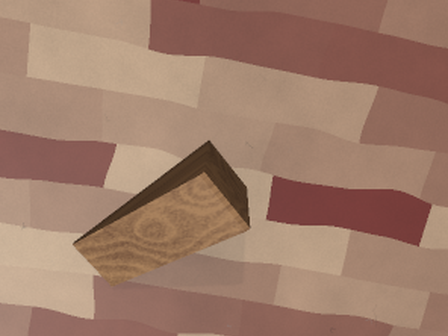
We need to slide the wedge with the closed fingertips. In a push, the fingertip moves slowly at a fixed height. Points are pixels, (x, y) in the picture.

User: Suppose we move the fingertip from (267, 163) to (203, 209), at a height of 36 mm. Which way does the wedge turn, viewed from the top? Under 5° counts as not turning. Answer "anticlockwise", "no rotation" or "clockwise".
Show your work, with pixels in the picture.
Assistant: In the picture, it goes mostly left.
The center of mass is at (175, 213). Projected to the push's height, it's at (170, 233).
The push's line passes through the center of mass.
Pushing left, through the center of mass, slides it with almost no turn.
Answer: no rotation
